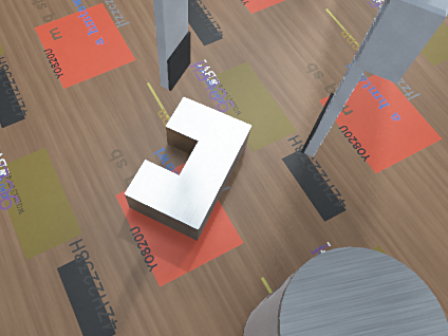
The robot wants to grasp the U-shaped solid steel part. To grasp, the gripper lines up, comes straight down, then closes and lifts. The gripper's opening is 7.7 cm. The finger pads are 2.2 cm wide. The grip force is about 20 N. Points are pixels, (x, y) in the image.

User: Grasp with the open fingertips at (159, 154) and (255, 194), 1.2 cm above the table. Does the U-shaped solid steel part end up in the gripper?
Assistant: Yes
